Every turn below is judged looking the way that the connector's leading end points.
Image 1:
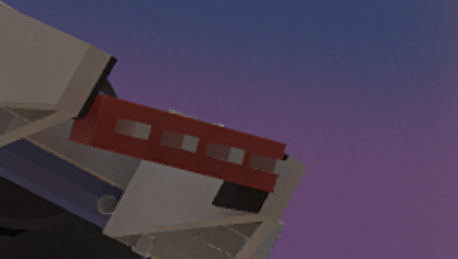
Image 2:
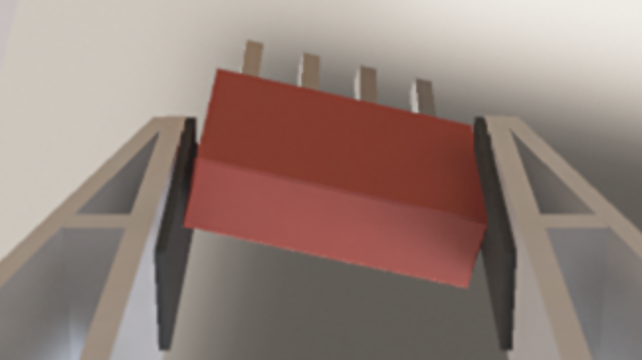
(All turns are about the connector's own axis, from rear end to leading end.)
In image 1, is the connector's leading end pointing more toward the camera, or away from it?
Toward

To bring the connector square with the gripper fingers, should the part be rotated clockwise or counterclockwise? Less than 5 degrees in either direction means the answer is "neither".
Counterclockwise

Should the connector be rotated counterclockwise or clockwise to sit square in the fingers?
Counterclockwise

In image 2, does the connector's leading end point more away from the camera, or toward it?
Away
